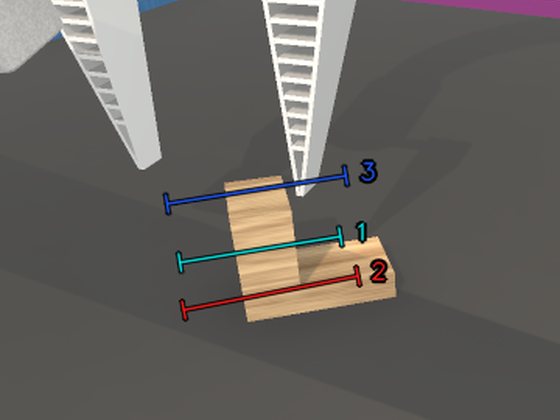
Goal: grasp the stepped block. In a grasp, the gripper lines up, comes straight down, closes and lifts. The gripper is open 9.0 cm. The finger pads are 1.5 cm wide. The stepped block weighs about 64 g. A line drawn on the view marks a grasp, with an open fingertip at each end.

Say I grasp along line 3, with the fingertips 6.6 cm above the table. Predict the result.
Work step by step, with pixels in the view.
Open fingertips: [167, 203] and [345, 175]
Way in: clear.
Between the pads: nothing. They close 0.4 cm short of it.
Answer: The fingers miss it, and close on air.
